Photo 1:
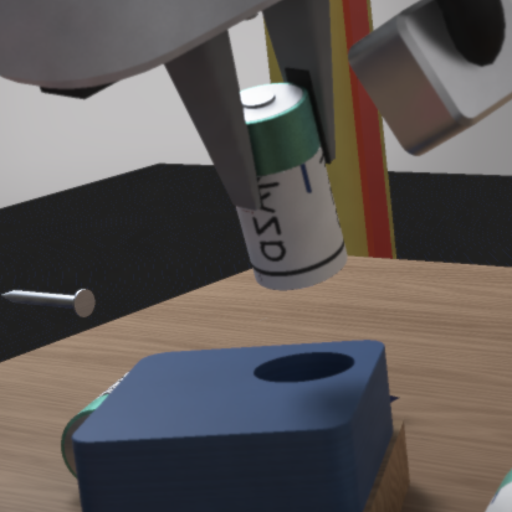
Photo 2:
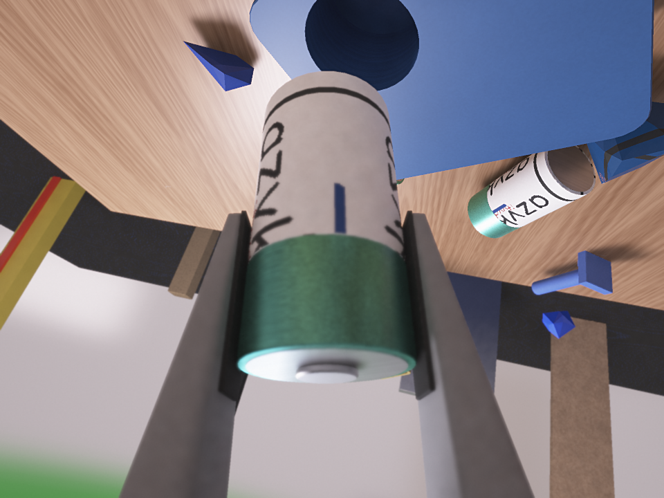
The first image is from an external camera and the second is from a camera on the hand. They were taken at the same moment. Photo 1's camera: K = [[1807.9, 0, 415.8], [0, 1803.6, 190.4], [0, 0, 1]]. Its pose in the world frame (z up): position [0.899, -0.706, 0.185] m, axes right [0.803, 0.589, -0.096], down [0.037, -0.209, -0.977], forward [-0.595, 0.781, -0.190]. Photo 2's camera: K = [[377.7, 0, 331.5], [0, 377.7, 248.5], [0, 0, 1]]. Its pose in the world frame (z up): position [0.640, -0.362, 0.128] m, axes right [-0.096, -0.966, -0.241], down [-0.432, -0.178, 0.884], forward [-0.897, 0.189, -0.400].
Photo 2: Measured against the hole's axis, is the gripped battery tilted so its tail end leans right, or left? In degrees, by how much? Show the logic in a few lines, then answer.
Tip at x=326, y=125
50 mm back along its center line: x=327, y=369
If it were straight, that would be at x=248, y=363
The difference has a component of 73.2 px right
At about 6.56 px/mm, that's 73.2 / 6.56 = 11.2 mm
Its tail end leans asin(11.2 / 50) = 13° that way, so its tip points left
Answer: Right, 13 degrees
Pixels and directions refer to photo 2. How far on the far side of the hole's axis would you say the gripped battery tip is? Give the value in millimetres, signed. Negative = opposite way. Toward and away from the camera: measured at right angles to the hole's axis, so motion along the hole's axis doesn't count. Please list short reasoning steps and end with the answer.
Photo 2: tip at x=326, y=125, hole at x=360, y=44
Photo 1: tip at x=301, y=267, hole at x=304, y=366
Let g be the gap along the axis, d the offset away from photo 2's camera, and s the offset to the right in photo 2
s ≈ -1.7 mm
In photo 2 it looks 16.2 mm out along the axis: 0.62 g + 0.79 d + 0.01 s = 16.2
In photo 1 it looks 27.1 mm out along the axis: 0.96 g + 0.24 d - 0.14 s = 27.1
Solving: g = 28.4 mm, d = -1.8 mm
Answer: -1.8
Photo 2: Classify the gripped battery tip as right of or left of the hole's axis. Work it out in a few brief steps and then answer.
Tip at x=326, y=125, hole at x=360, y=44
Gap along the axis ≈ 28.4 mm
Pushed straight in, it lands at x=355, y=36
Its miss has a component of 7.0 px left
Scale that way ≈ 4.14 px/mm
Offset = 7.0 / 4.14 = 1.7 mm
Answer: Left
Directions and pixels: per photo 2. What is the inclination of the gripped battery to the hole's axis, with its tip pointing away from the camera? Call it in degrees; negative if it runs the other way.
8
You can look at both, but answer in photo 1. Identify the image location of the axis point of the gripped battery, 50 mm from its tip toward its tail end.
x=259, y=102
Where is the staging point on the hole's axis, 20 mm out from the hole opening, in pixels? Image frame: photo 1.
x=296, y=297
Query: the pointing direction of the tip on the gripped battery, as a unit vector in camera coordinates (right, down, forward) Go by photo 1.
[0.20, 0.89, 0.42]
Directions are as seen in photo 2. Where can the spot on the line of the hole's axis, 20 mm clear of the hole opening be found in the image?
x=341, y=104
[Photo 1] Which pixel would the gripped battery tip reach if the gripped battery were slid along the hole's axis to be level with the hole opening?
x=312, y=366
